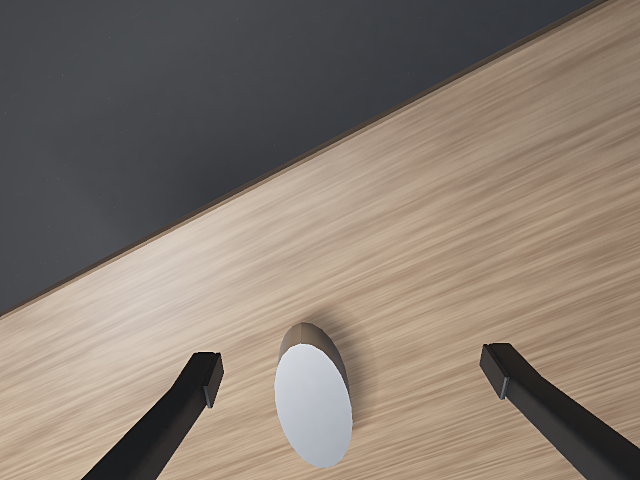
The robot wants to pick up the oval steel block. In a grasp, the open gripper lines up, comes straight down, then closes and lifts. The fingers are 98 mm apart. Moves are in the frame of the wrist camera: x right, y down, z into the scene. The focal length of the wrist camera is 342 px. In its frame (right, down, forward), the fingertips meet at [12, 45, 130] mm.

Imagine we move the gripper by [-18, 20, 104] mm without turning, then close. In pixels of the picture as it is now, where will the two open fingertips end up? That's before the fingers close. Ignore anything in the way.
[240, 337] and [383, 333]

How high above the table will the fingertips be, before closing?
12 mm

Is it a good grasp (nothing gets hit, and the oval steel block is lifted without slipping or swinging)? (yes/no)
no

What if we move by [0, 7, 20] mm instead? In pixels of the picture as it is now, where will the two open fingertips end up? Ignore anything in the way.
[235, 362] and [459, 355]

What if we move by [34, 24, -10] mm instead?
[311, 441] and [591, 433]

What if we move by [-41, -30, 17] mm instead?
[138, 277] and [366, 270]
